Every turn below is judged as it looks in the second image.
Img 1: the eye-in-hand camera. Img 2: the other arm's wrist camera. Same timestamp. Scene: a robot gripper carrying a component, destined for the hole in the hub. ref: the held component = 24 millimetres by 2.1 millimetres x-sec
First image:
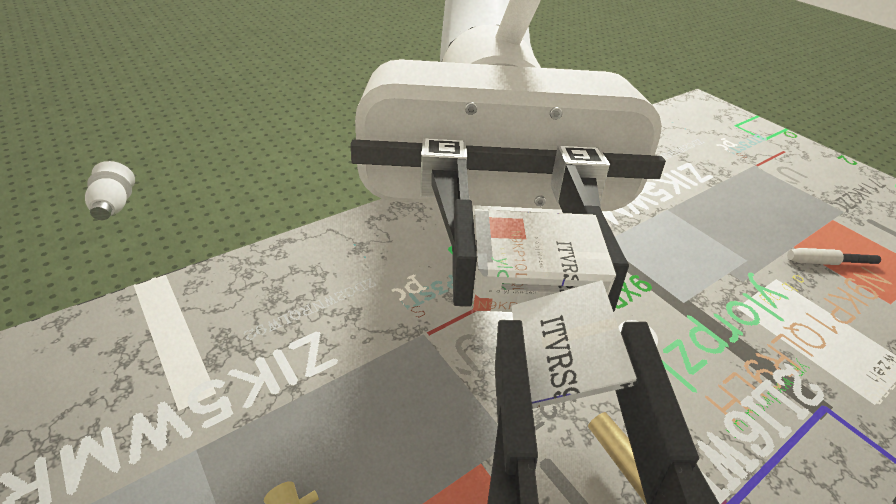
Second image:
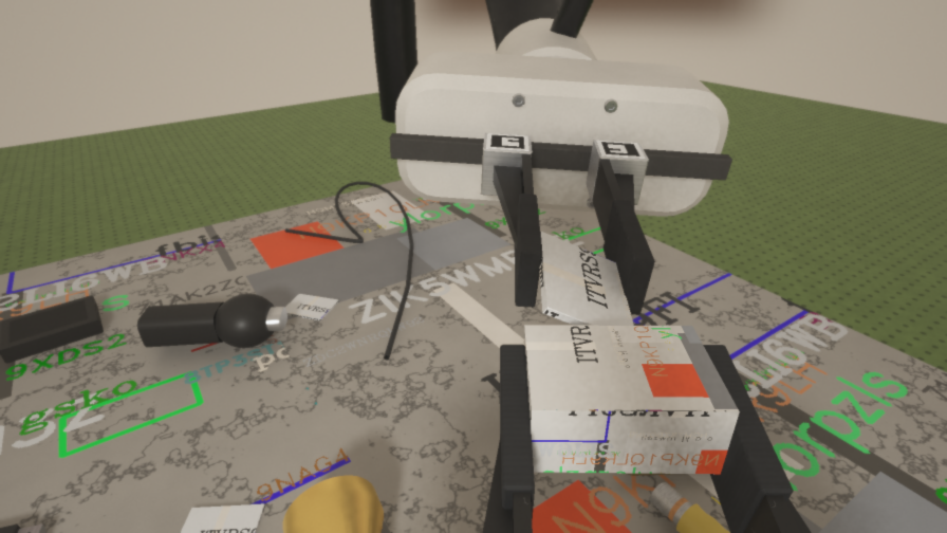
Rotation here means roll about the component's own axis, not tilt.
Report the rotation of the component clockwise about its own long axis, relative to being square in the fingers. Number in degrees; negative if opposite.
21.7

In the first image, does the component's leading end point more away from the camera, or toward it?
Away

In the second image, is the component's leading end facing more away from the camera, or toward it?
Toward
